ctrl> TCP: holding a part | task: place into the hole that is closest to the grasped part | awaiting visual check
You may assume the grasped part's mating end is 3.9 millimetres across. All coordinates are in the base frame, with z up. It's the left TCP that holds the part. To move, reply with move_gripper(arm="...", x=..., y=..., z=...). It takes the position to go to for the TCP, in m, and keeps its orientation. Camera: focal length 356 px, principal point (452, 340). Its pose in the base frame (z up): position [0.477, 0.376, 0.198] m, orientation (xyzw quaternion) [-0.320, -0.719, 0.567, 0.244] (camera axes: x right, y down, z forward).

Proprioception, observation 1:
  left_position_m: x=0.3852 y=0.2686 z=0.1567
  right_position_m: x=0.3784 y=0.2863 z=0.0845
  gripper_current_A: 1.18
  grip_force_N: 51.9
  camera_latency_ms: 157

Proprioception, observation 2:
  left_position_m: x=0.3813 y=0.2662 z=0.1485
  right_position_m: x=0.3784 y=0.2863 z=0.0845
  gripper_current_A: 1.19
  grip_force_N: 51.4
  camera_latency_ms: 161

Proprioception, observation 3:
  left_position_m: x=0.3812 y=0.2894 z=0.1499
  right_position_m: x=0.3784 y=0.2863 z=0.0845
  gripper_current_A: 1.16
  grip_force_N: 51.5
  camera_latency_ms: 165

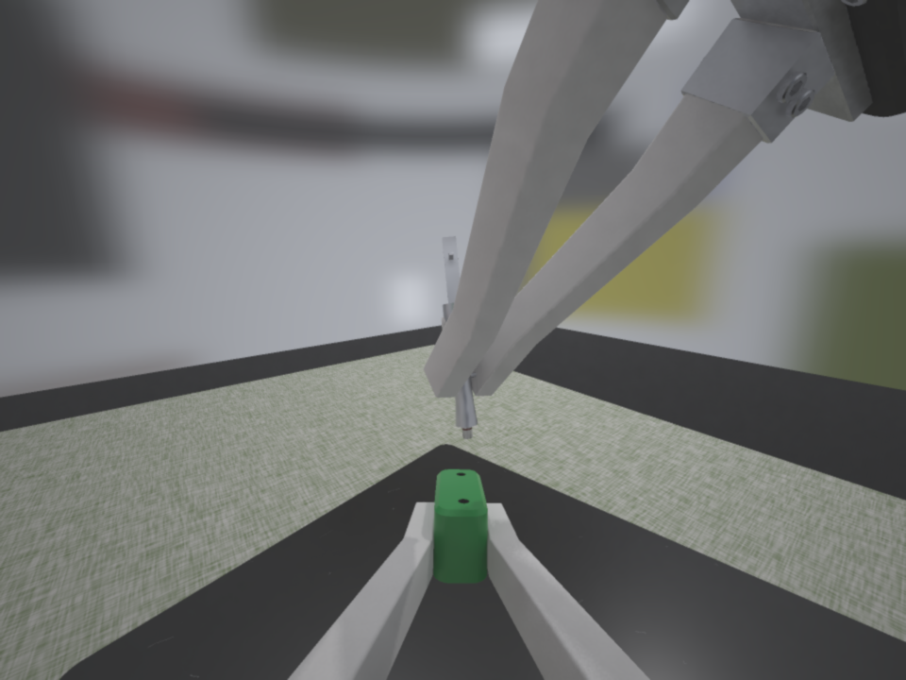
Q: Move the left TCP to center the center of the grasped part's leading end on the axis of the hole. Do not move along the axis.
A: move_gripper(arm="left", x=0.3813, y=0.2878, z=0.1496)

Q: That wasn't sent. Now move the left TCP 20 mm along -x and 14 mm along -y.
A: move_gripper(arm="left", x=0.3612, y=0.2754, z=0.1499)

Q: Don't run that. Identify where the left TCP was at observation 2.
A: x=0.3813 y=0.2662 z=0.1485
